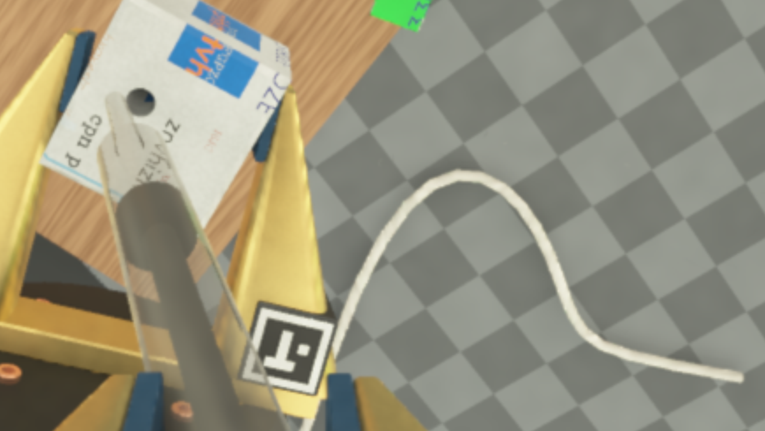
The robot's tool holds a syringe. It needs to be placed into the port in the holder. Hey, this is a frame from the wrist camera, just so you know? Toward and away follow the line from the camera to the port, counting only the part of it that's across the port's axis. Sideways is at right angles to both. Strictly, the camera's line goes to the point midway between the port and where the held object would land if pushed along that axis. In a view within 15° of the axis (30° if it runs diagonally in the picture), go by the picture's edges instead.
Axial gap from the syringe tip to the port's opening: 5.6 mm
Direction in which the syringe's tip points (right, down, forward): [-0.28, -0.35, 0.89]
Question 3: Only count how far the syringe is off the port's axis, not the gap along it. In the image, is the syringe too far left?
Yes
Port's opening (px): [140, 102]
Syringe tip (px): [114, 101]
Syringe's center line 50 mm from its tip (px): [164, 252]
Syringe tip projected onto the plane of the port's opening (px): [120, 92]
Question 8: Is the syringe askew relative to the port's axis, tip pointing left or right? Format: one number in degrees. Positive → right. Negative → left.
-17
